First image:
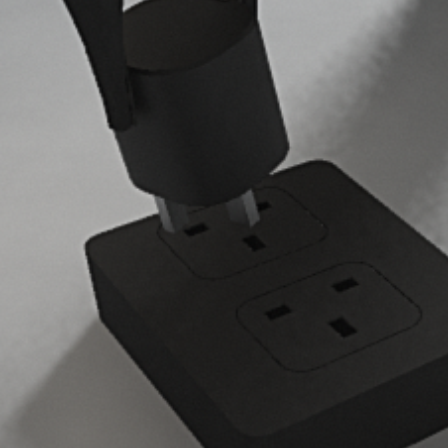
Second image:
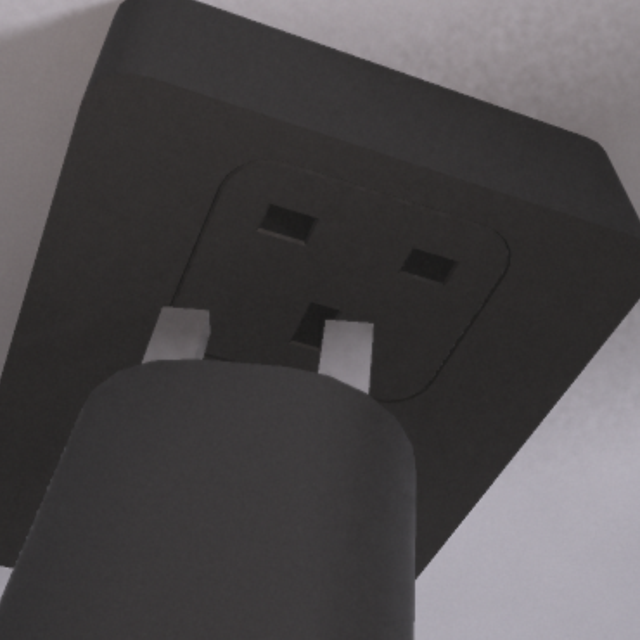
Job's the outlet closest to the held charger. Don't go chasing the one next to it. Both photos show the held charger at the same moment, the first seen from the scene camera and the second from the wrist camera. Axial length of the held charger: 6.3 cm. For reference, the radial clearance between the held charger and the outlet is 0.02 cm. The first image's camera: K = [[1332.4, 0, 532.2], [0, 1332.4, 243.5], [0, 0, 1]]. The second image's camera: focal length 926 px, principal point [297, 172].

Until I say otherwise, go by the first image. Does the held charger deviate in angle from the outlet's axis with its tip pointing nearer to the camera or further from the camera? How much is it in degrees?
further, 3°

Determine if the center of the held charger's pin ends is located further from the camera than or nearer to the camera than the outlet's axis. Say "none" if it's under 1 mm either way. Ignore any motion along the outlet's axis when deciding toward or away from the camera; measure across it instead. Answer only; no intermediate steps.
nearer

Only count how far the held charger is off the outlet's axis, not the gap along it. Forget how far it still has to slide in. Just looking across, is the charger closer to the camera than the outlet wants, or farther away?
closer

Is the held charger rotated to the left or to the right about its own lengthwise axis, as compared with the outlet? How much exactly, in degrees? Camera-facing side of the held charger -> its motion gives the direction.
right, 21°

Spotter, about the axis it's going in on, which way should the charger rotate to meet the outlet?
Clockwise

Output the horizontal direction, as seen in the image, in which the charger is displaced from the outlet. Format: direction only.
left

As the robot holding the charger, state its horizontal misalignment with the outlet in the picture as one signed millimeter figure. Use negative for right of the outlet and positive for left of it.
+4 mm

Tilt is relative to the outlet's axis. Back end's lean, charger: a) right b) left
b

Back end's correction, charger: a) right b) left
a
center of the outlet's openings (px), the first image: [242, 231]
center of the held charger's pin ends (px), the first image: [226, 214]
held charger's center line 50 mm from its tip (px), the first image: [183, 69]
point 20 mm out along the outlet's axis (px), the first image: [235, 175]
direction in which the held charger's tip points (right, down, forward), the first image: [0.10, 0.78, 0.62]
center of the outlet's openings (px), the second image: [334, 293]
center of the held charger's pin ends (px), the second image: [268, 375]
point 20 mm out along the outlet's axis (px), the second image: [339, 396]
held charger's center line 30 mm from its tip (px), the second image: [230, 564]
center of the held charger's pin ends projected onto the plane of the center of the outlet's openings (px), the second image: [270, 313]
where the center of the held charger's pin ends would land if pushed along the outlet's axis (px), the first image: [231, 249]

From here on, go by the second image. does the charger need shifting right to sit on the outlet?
yes

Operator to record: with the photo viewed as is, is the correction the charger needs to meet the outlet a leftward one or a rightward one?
Rightward

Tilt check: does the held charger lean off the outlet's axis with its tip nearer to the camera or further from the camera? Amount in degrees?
further, 3°

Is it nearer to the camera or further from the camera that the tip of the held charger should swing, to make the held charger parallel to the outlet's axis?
nearer

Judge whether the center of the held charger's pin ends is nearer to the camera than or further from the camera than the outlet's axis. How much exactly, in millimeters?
further, 4 mm

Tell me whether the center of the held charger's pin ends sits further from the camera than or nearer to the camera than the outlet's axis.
further
